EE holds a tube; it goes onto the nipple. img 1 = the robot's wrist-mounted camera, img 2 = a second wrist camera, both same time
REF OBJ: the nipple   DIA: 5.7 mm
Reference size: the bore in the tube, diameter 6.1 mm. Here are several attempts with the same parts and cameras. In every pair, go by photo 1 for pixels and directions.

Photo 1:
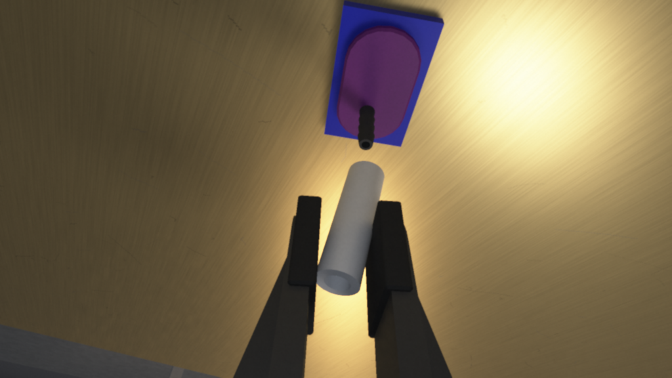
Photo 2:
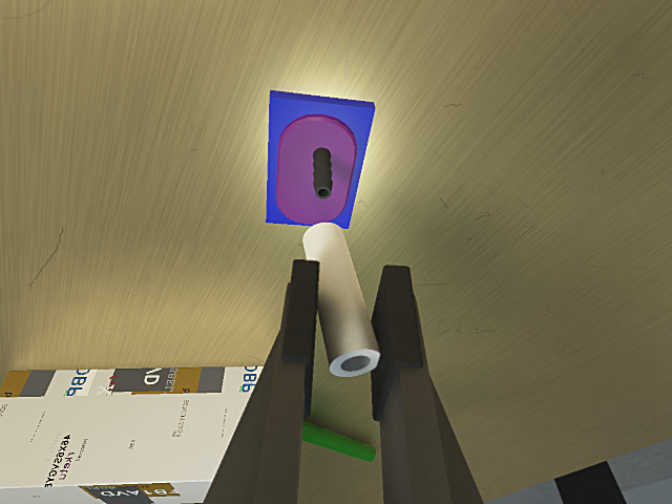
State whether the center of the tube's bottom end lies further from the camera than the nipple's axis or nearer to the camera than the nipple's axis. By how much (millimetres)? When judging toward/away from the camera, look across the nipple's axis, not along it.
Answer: Nearer, 1.8 mm
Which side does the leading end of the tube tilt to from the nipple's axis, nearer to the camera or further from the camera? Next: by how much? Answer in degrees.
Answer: Further, 1°
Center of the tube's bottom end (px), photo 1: [366, 174]
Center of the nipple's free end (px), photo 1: [365, 144]

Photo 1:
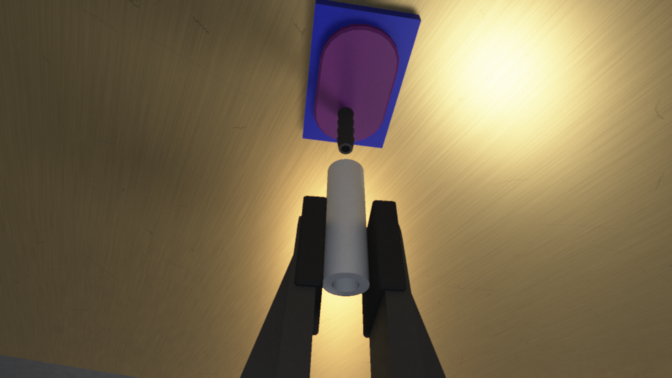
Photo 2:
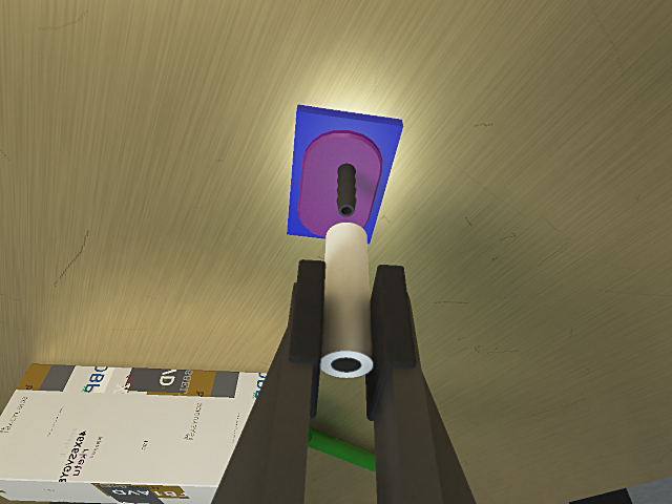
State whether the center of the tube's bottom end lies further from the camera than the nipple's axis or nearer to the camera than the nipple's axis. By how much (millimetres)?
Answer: 0.0 mm
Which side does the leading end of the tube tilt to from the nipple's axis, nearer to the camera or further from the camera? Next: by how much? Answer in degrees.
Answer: 0°
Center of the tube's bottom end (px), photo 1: [345, 171]
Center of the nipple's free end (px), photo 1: [345, 148]

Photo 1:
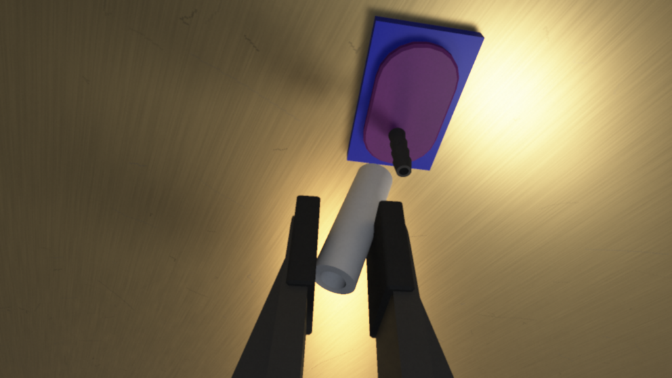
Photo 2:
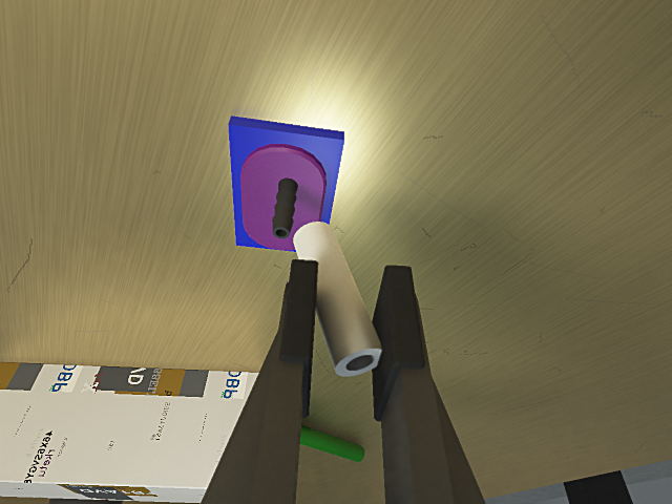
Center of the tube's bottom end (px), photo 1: [374, 177]
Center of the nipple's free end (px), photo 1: [403, 171]

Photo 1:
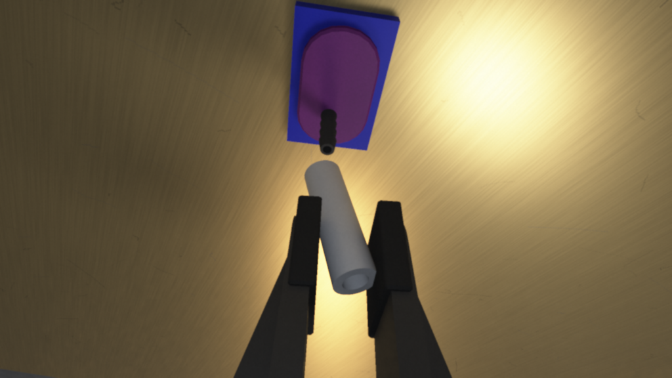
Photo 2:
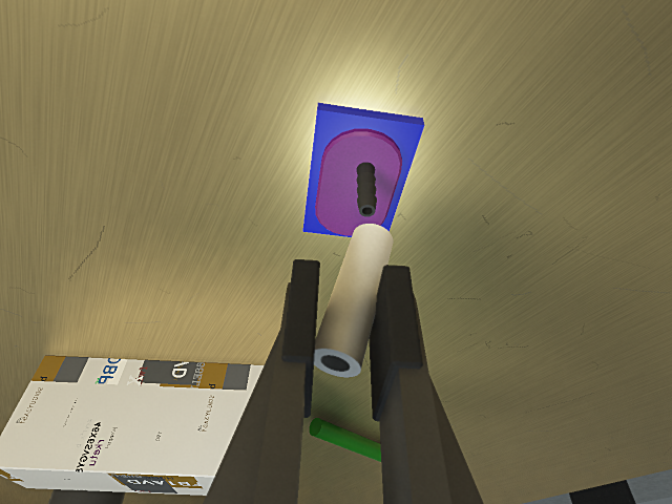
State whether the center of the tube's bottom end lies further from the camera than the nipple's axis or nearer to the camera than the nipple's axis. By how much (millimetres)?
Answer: Further, 0.4 mm
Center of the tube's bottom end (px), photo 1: [322, 173]
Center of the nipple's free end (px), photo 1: [327, 149]

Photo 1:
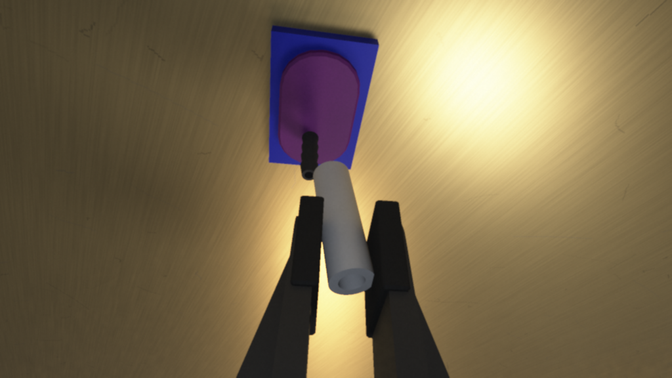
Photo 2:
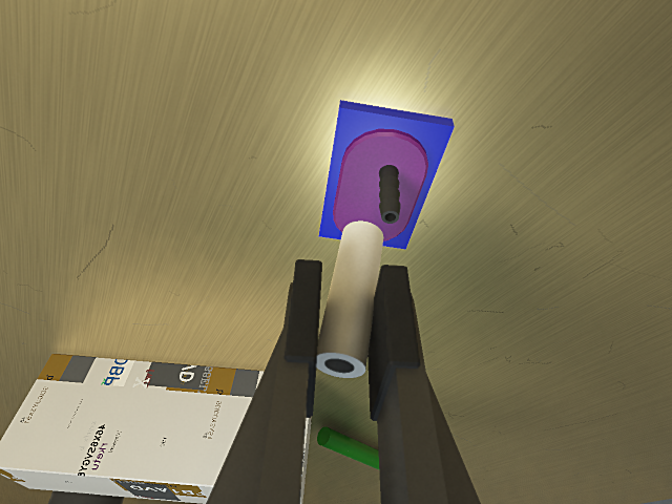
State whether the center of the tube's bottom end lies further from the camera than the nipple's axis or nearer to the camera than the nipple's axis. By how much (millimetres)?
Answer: Nearer, 3.6 mm
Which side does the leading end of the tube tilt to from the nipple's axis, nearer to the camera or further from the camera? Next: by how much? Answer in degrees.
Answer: Further, 2°
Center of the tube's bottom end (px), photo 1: [331, 174]
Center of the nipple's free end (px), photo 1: [309, 175]
